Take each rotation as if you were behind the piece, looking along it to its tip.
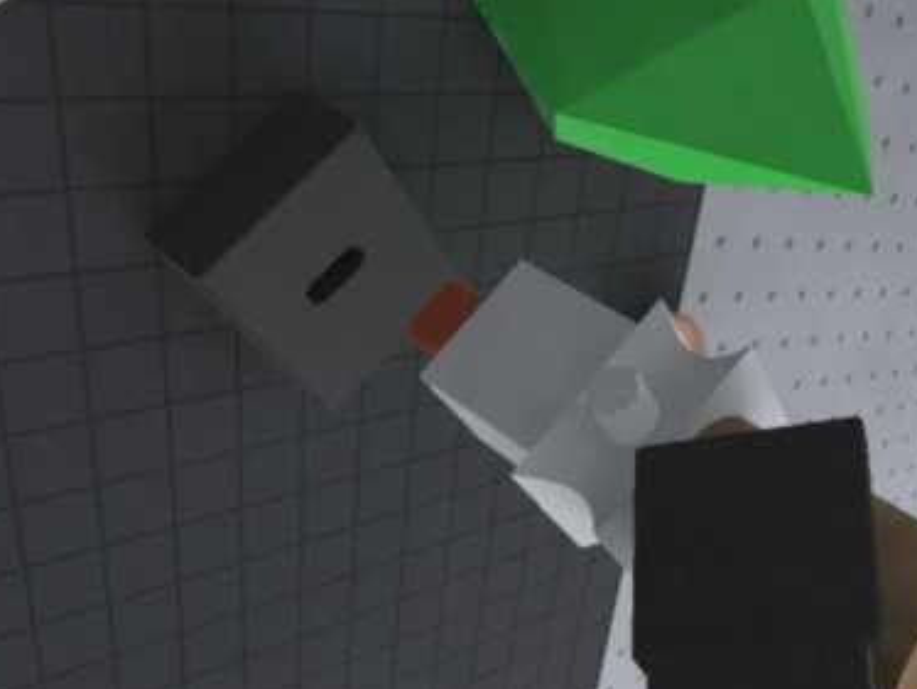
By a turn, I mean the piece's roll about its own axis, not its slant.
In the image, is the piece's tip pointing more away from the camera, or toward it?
Away

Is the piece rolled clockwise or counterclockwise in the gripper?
Counterclockwise
